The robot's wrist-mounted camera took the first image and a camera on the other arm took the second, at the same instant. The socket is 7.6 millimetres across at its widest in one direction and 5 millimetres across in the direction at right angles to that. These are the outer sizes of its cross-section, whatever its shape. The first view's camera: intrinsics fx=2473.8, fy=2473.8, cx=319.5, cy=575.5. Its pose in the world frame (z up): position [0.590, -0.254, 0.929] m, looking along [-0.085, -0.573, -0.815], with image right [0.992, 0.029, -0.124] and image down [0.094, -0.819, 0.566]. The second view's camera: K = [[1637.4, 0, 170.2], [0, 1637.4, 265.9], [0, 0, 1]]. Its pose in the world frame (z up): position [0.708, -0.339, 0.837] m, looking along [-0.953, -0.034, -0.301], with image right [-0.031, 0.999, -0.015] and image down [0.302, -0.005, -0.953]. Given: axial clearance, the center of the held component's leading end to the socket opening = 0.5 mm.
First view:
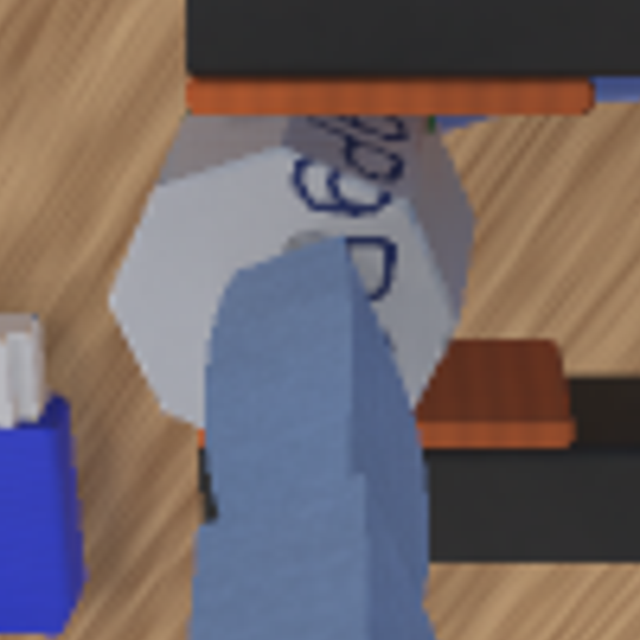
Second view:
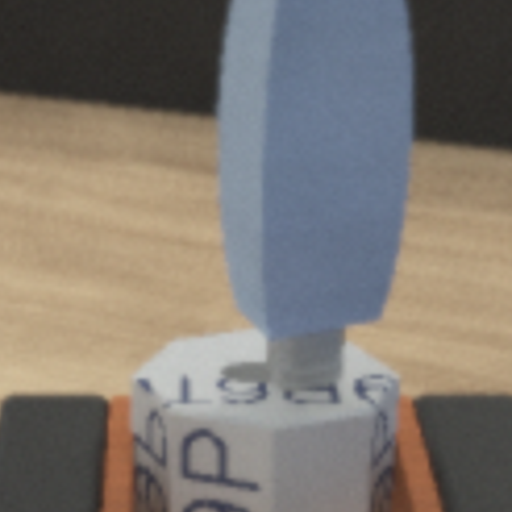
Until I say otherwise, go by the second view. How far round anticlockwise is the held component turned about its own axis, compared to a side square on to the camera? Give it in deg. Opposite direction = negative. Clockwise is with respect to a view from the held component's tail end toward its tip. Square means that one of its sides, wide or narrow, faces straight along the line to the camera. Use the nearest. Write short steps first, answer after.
Across its tip, its midline runs from (268, 384) to (339, 371)
Square to the camera, that would run from (265, 376) to (344, 379)
So it's rolled about 26° anticlockwise
Answer: 26

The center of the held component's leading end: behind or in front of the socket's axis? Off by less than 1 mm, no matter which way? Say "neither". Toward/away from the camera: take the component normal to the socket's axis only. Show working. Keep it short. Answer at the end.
The second view: tip at (304, 377), socket at (263, 372)
The first view: tip at (318, 275), socket at (283, 316)
Let g be the gap along the axis, d the offset away from the second view's camera, and s the offset to the right in the second view
s ≈ 3.7 mm
In the second view it looks -0.4 mm out along the axis: 0.93 g + 0.36 d = -0.4
In the first view it looks 1.5 mm across the axis (right is positive): -0.98 d - 0.18 s = 1.5
Solving: g = 0.4 mm, d = -2.2 mm
Answer: In front

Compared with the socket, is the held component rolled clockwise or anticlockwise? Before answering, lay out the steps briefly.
Across its tip, its midline runs from (268, 384) to (339, 371)
Matched to the socket, that would run from (265, 377) to (343, 377)
So it's rolled about 21° anticlockwise
Answer: Anticlockwise

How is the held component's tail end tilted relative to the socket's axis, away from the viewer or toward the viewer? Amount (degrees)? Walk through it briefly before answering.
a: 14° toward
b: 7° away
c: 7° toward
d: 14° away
If it were straight, the held component would be seen about 69° from end-on
It's seen about 62° from end-on
Its tail end leans 69 - 62 = 7° toward the viewer, so its tip points away from the viewer
Answer: c

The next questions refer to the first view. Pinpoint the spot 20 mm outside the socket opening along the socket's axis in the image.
(239, 470)

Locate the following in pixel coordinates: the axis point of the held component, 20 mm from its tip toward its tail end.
(318, 428)

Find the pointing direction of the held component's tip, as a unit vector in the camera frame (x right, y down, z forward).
[0.00, -0.56, 0.83]

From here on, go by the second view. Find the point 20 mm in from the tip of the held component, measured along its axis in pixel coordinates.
(312, 165)

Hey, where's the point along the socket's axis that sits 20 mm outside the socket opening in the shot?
(267, 154)

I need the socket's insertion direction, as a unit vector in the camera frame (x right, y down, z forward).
[0.00, 0.95, 0.30]

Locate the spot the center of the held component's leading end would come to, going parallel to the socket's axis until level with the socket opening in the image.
(304, 382)

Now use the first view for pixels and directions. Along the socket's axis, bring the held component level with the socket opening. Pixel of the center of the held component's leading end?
(319, 271)
